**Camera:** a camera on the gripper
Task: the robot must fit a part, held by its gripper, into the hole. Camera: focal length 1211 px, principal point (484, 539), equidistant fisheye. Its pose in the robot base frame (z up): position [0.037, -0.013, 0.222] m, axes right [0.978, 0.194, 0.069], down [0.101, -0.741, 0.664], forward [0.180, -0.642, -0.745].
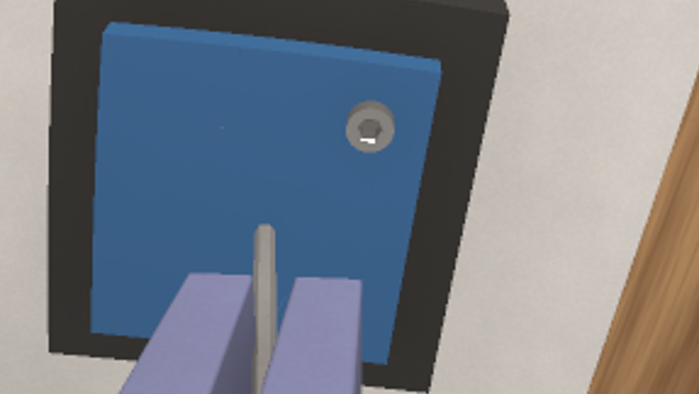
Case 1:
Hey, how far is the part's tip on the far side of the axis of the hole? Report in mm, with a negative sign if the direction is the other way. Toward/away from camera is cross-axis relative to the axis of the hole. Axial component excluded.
15.7

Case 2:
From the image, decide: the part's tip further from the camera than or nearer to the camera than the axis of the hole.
further

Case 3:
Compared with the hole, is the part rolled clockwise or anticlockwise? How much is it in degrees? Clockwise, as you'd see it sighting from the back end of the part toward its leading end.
Hard to tell from this view: somewhere between 4 degrees clockwise and 27 degrees anticlockwise. A closer look or another angle would help.

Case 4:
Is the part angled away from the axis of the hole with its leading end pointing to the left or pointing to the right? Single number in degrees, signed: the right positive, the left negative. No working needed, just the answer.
-5

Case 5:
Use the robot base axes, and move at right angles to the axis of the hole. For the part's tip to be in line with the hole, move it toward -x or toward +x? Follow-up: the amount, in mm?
14.6 mm +x

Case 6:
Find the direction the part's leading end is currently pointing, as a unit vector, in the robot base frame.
[-0.08, 0.00, -1.00]

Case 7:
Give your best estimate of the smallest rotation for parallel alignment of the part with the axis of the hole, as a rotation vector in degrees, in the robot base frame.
[0, -5, 0]

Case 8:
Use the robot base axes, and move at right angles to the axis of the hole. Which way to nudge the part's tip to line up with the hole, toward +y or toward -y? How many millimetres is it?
16.0 mm +y

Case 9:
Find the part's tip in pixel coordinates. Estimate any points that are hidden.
(265, 232)

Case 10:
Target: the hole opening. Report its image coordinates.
(370, 130)

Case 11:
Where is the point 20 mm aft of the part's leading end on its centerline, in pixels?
(264, 294)

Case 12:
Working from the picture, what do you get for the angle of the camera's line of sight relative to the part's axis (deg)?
28

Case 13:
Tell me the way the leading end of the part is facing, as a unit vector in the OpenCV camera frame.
[-0.14, -0.67, 0.73]

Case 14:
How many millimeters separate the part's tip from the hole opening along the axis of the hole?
9.6 mm

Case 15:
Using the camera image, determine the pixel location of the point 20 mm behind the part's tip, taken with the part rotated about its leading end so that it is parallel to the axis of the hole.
(253, 293)

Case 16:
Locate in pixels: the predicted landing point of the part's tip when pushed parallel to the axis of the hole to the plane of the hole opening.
(269, 206)

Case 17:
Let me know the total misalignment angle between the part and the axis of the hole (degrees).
5

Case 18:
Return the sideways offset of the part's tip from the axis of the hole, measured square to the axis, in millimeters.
21.7
